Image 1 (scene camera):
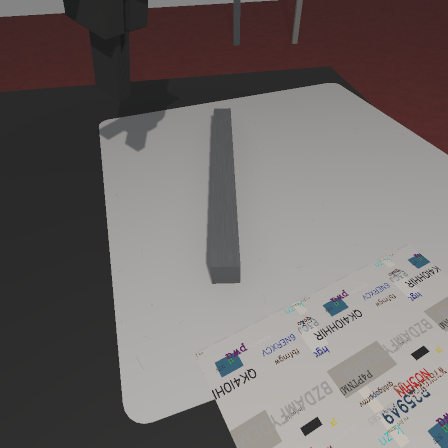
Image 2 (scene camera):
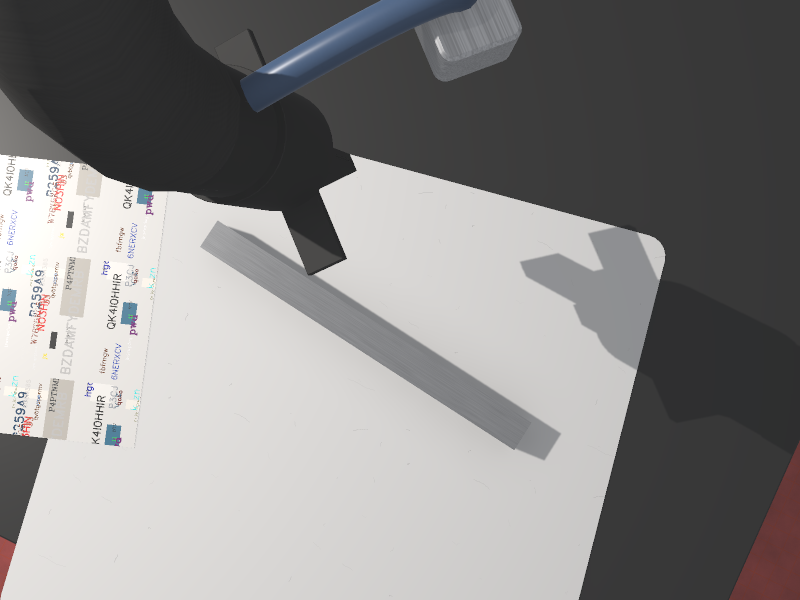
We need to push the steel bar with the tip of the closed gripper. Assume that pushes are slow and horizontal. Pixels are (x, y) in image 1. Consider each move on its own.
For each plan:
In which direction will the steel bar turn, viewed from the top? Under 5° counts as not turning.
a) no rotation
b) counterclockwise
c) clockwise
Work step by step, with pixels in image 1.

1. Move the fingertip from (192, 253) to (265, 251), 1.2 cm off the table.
Center of mass: (223, 173)
Looking along the push, its line passes 11.3 cm right of the center of mass.
Pushing on the right turns it counterclockwise.
Answer: b

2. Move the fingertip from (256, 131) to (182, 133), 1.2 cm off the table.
Center of mass: (223, 173)
Looking along the push, its line passes 8.9 cm right of the center of mass.
Pushing on the right turns it counterclockwise.
Answer: b

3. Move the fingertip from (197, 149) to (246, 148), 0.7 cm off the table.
Center of mass: (223, 173)
Looking along the push, its line passes 5.7 cm left of the center of mass.
Pushing on the left turns it clockwise.
Answer: c

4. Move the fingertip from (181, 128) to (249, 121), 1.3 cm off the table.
Center of mass: (223, 173)
Looking along the push, its line passes 10.9 cm left of the center of mass.
Pushing on the left turns it clockwise.
Answer: c

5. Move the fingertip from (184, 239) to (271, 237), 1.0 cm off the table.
Center of mass: (223, 173)
Looking along the push, its line passes 9.6 cm right of the center of mass.
Pushing on the right turns it counterclockwise.
Answer: b

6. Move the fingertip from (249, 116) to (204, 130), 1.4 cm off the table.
Center of mass: (223, 173)
Looking along the push, its line passes 9.2 cm right of the center of mass.
Pushing on the right turns it counterclockwise.
Answer: b

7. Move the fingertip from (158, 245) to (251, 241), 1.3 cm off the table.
Center of mass: (223, 173)
Looking along the push, its line passes 10.3 cm right of the center of mass.
Pushing on the right turns it counterclockwise.
Answer: b
